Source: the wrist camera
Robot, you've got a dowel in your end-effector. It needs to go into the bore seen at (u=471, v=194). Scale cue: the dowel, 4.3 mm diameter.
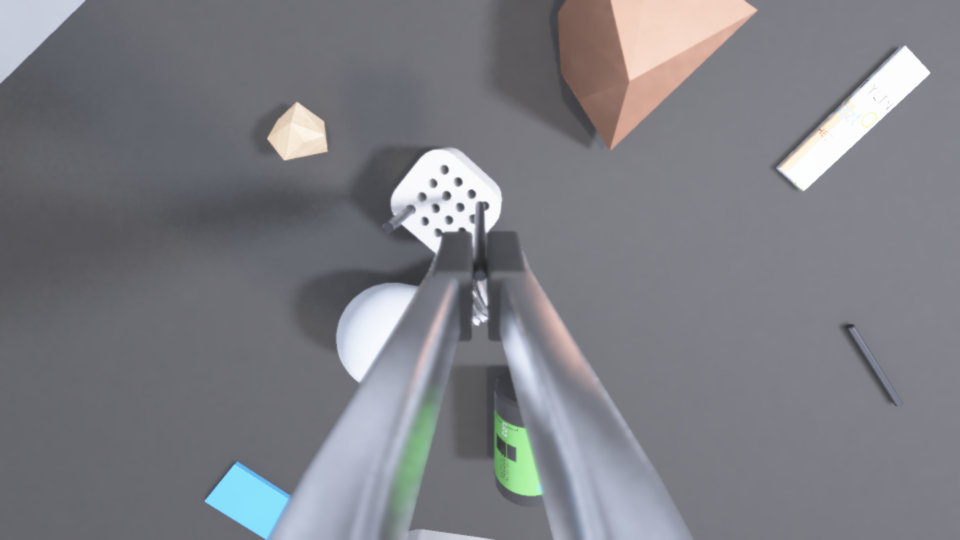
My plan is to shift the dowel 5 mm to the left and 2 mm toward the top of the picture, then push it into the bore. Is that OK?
Not yet. Tilt the dowel's rear end 4° to the left and 9° toward the top of the picture, pivoting on its tip. Then make that move, and guide it straight in.

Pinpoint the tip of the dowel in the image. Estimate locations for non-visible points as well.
x=479, y=204

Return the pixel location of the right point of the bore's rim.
x=476, y=194

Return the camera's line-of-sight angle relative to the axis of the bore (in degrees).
10°

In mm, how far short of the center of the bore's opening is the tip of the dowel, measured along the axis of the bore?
Can't tell exactly from nearly end-on: about 3 to 23 mm. A look from the side would settle it.

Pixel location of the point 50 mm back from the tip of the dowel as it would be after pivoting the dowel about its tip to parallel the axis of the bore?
x=469, y=230

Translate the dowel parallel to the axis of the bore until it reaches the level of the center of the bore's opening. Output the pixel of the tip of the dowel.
x=482, y=199
